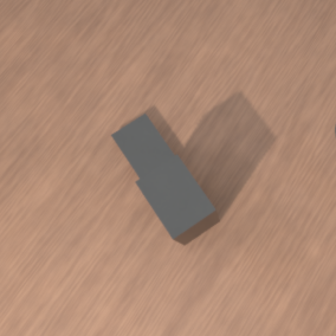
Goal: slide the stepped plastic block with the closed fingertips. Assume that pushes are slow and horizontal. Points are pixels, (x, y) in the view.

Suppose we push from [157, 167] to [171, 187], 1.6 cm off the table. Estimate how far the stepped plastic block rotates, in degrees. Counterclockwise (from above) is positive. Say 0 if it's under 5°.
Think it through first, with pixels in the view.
In the view, it goes mostly down.
The center of mass is at [175, 194].
The push's line passes through the center of mass.
Pushing down, through the center of mass, slides it with almost no turn.
Answer: 0
